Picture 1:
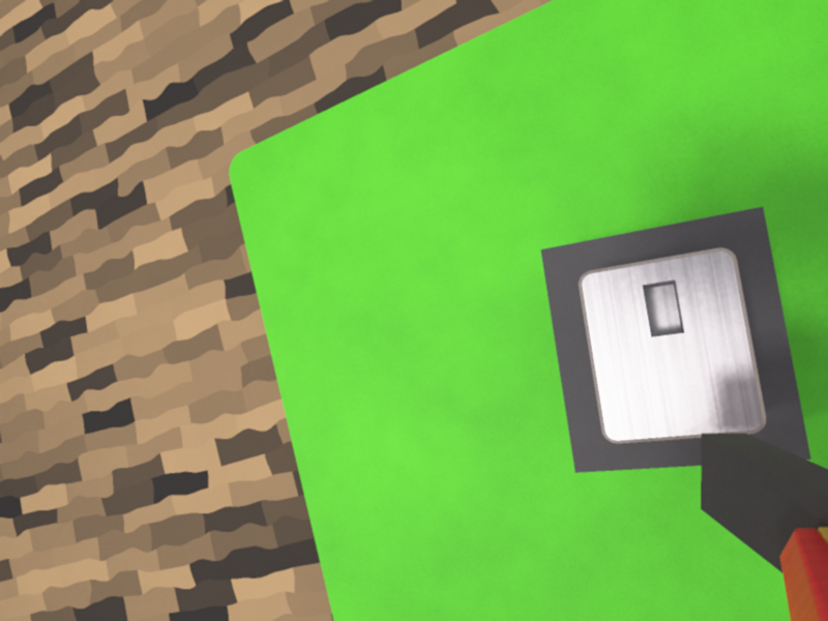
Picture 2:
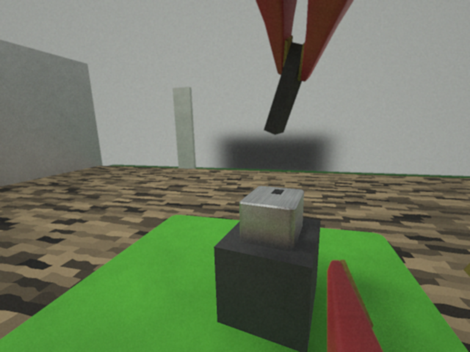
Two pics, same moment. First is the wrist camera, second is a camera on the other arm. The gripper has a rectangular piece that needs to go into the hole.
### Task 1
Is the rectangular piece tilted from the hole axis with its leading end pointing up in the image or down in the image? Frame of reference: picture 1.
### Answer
Up

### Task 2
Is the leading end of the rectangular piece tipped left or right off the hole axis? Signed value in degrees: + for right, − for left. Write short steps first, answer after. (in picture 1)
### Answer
Leading end at (723, 471)
20 mm back along its center line: (797, 515)
If it were straight, that would be at (739, 502)
The difference has a component of 59.7 px right
At about 8.46 px/mm, that's 59.7 / 8.46 = 7.1 mm
Its back end leans asin(7.1 / 20) = 21° that way, so its leading end points left
=> -21

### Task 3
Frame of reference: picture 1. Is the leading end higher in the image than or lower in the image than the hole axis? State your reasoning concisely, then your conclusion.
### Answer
Leading end at (723, 471), hole at (663, 308)
Gap along the axis ≈ 45.3 mm
Pushed straight in, it lands at (702, 430)
Its miss has a component of 121.1 px down in the image
Scale that way ≈ 4.14 px/mm
Offset = 121.1 / 4.14 = 29.3 mm
=> Lower

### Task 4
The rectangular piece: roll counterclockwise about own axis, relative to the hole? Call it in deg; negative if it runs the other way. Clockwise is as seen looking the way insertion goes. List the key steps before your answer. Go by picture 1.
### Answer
Across its leading end, its midline runs from (723, 509) to (723, 433)
Matched to the hole, that would run from (728, 508) to (717, 433)
So it's rolled about 8° clockwise
=> -8

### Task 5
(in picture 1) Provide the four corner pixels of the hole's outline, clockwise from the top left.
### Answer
(642, 285), (675, 279), (684, 332), (651, 337)

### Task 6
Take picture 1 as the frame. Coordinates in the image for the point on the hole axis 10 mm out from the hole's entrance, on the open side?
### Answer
(663, 307)

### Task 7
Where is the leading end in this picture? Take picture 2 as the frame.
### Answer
(273, 131)

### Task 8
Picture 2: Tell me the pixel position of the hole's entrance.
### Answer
(277, 191)

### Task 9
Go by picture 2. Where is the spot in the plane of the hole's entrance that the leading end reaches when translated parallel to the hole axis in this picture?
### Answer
(272, 205)

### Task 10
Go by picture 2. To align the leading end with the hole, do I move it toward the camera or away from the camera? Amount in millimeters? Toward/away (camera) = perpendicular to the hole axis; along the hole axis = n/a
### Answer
Away, 30.2 mm

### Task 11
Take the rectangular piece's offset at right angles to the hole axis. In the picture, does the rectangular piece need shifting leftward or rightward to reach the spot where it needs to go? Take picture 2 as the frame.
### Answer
It needs shifting rightward.

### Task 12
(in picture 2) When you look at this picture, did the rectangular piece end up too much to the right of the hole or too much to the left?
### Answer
left
